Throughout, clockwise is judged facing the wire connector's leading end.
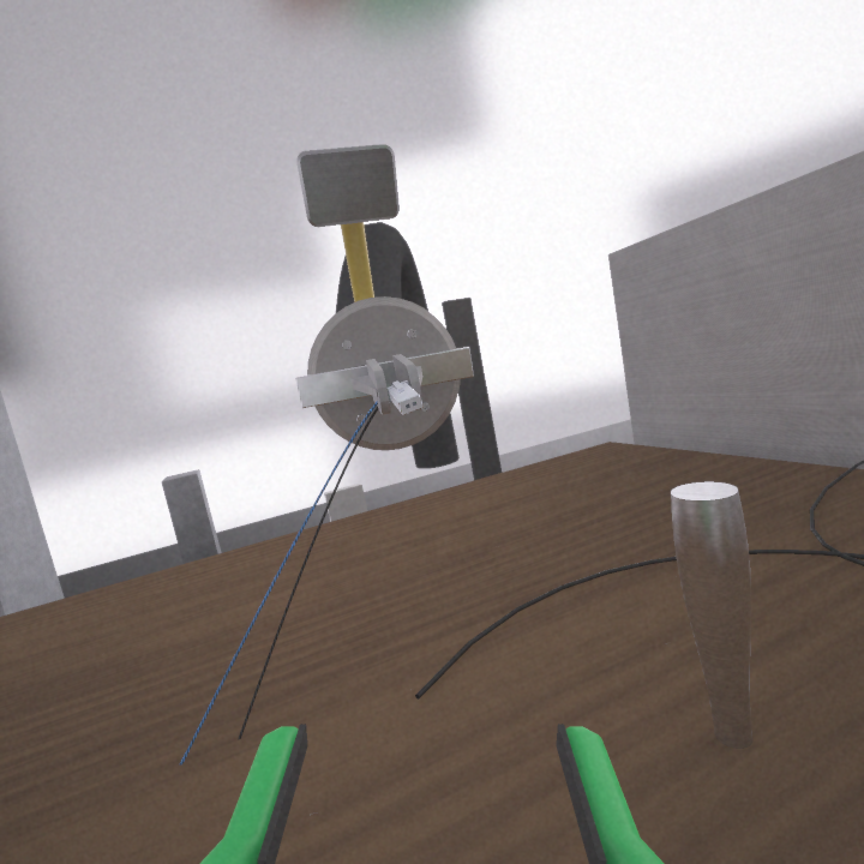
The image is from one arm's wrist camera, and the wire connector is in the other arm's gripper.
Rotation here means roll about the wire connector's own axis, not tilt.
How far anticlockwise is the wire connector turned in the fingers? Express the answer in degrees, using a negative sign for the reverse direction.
+9.6
